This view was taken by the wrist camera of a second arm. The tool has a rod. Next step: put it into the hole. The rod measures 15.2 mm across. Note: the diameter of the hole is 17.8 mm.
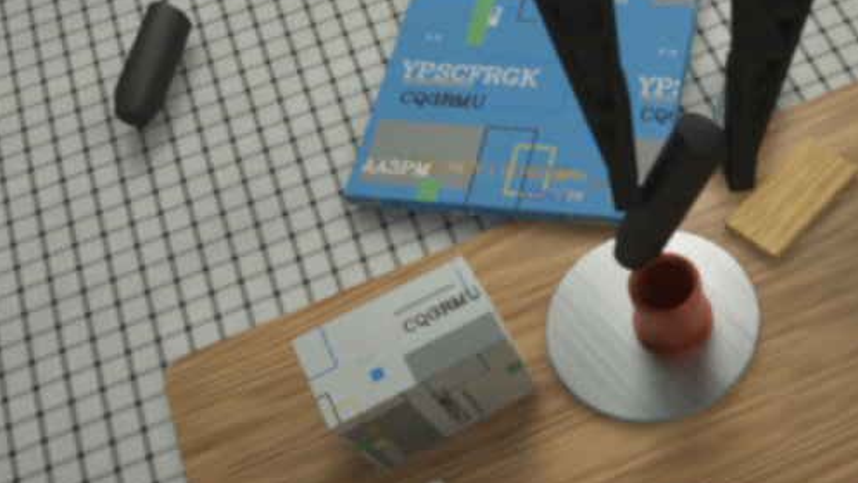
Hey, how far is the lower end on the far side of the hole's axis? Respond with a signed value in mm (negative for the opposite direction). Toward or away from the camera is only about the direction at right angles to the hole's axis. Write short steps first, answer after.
Lower end at (628, 257), hole at (664, 282)
Gap along the axis ≈ 6.1 mm
Pushed straight in, it lands at (632, 268)
Its miss has a component of 21.9 px away from the camera
Scale that way ≈ 2.79 px/mm
Offset = 21.9 / 2.79 = 7.8 mm
Answer: 7.8

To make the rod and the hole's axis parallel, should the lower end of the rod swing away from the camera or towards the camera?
Away

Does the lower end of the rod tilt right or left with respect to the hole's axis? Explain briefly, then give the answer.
Lower end at (628, 257)
50 mm back along its center line: (703, 135)
If it were straight, that would be at (594, 144)
The difference has a component of 108.8 px right
At about 3.96 px/mm, that's 108.8 / 3.96 = 27.5 mm
Its rear end leans asin(27.5 / 50) = 33° that way, so its lower end points left
Answer: Left
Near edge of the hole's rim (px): (670, 307)
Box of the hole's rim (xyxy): [635, 258, 692, 308]
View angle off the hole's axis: 32°
